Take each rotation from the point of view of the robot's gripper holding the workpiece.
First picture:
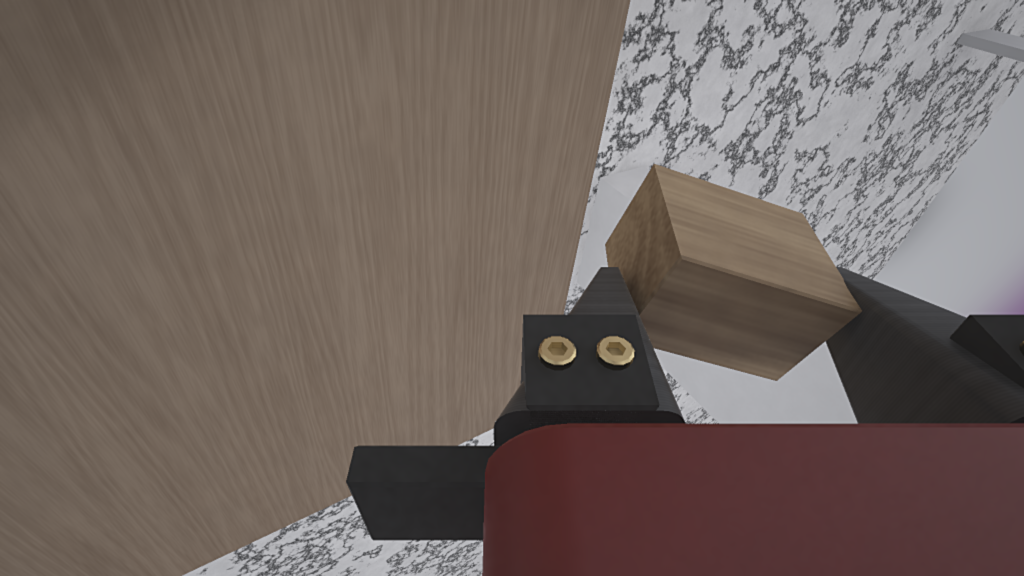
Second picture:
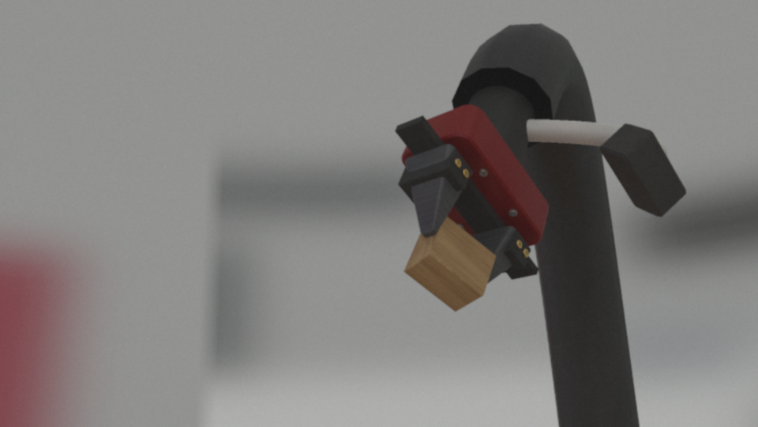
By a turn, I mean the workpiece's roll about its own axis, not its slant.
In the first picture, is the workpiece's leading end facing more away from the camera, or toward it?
Away
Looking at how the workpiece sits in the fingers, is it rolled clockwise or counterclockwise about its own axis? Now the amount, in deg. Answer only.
Clockwise, 17.9°
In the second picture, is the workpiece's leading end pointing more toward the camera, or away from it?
Toward
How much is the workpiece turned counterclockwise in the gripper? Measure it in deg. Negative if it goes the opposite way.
-17.9
